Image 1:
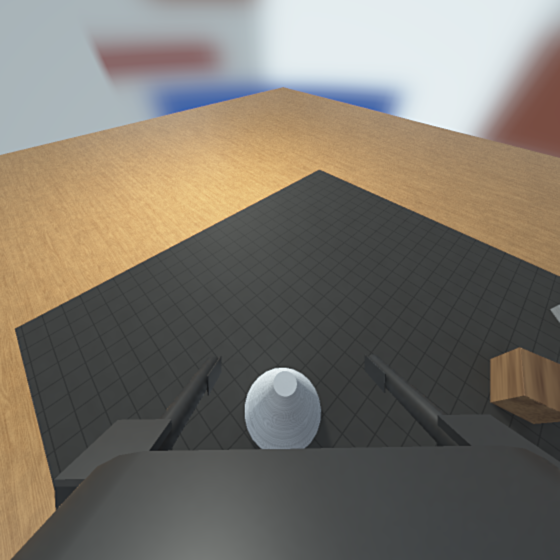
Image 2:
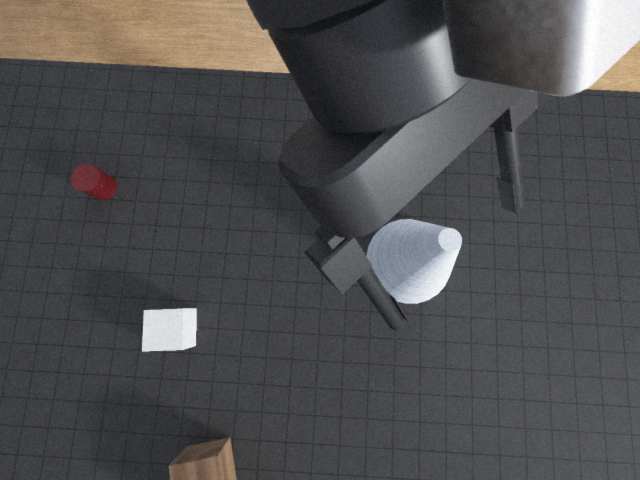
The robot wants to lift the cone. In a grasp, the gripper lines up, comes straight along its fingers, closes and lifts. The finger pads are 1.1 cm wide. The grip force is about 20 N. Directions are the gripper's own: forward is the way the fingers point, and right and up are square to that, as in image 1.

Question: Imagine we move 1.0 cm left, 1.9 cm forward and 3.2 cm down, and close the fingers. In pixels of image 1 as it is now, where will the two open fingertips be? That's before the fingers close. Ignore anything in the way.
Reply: (215, 393) and (340, 392)

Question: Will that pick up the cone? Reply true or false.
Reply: true

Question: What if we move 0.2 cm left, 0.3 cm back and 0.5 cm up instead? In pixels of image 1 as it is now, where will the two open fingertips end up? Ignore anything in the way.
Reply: (216, 359) and (363, 357)

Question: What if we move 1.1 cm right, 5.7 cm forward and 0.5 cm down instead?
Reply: (249, 342) and (351, 341)

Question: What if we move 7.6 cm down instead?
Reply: (223, 473) and (363, 470)

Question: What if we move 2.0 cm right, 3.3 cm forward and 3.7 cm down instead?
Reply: (256, 389) and (371, 388)
